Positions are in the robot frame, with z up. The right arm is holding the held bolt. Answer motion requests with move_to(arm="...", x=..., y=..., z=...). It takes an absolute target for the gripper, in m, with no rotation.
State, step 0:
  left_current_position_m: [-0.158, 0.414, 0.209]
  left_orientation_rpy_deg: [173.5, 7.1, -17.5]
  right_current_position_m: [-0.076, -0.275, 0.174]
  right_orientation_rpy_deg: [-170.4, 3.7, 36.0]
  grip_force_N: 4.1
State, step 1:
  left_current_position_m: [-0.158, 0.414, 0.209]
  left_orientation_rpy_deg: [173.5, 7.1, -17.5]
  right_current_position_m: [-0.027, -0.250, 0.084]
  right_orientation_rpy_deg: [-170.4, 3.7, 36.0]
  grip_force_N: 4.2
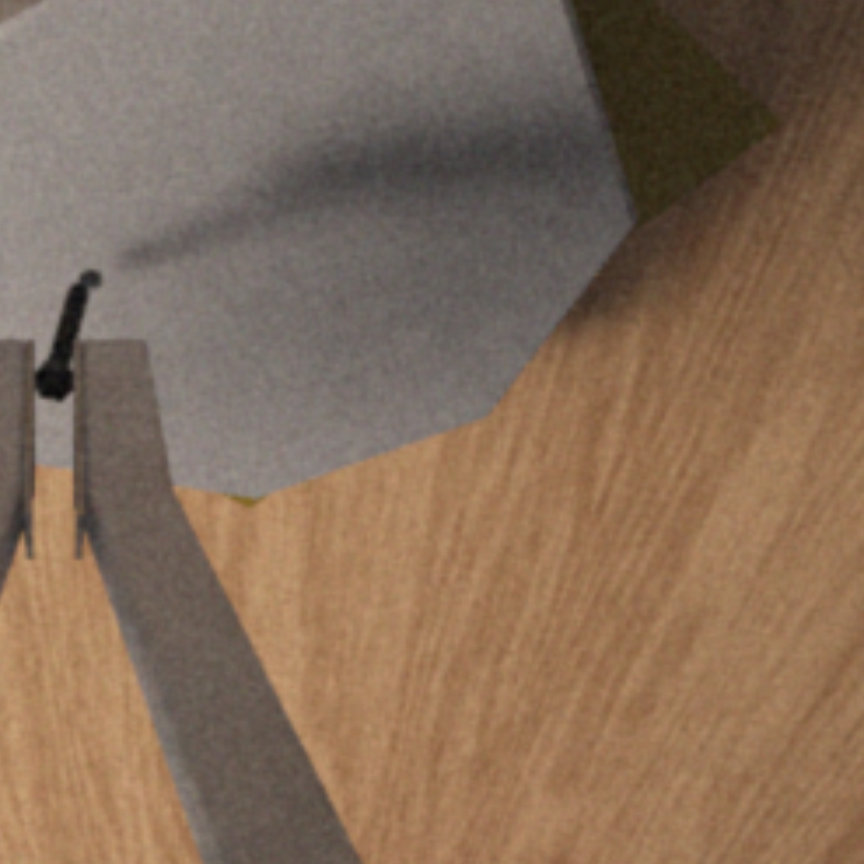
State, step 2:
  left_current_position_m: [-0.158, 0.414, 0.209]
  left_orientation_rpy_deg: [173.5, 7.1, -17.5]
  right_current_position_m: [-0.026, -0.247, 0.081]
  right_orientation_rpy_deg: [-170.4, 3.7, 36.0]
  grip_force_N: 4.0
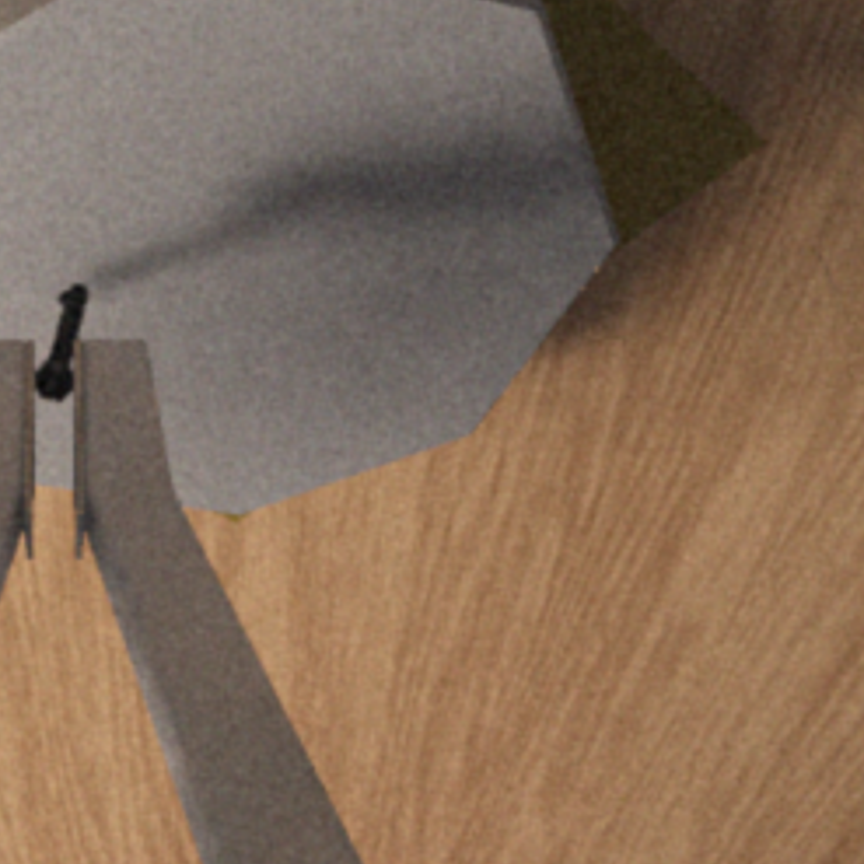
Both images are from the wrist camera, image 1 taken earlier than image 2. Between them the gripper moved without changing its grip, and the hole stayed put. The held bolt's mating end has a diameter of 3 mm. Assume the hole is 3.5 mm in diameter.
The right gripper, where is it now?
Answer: [-0.026, -0.247, 0.081]
